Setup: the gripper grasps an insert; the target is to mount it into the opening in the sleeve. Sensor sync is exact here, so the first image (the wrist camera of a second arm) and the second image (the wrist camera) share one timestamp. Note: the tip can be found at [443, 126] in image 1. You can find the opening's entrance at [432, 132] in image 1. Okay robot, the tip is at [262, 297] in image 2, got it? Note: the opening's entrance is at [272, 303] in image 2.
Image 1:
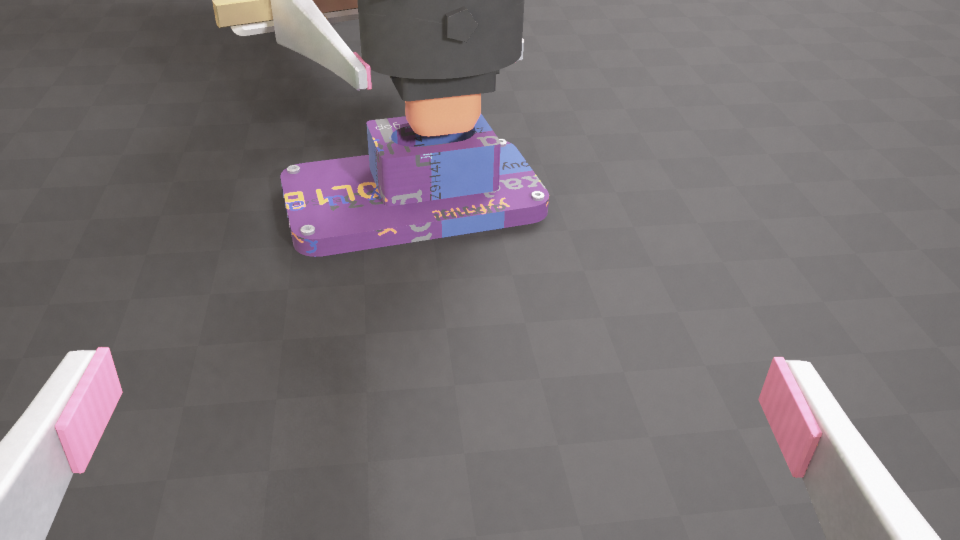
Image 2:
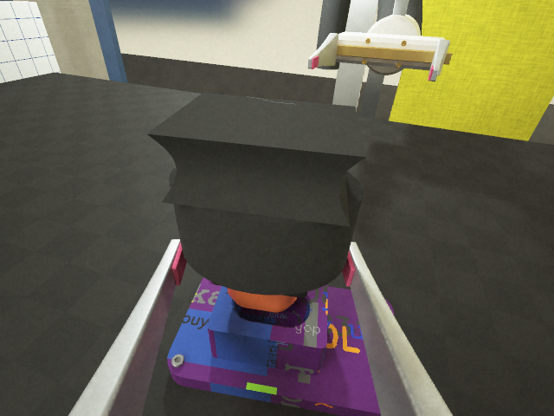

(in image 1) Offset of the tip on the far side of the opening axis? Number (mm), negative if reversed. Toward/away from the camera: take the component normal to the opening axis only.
0
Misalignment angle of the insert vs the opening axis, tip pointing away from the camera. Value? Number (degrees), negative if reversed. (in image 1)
0.0
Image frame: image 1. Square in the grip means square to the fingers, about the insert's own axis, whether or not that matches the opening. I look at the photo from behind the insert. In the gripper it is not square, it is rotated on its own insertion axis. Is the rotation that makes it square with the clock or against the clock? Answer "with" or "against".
against
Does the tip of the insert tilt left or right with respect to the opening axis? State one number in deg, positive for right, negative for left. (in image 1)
0.0
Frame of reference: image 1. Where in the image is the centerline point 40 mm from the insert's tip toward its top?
[442, 20]
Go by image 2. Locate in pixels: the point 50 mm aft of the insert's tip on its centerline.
[265, 193]
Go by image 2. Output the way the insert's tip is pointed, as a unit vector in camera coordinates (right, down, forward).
[-0.05, 0.81, 0.58]
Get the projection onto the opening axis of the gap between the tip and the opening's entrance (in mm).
2 mm
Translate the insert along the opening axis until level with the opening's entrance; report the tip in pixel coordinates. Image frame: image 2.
[262, 300]
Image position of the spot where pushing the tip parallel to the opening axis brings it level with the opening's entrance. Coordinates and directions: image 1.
[443, 131]
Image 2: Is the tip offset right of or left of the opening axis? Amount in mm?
left, 4 mm
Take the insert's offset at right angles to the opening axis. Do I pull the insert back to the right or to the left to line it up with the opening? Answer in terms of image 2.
right
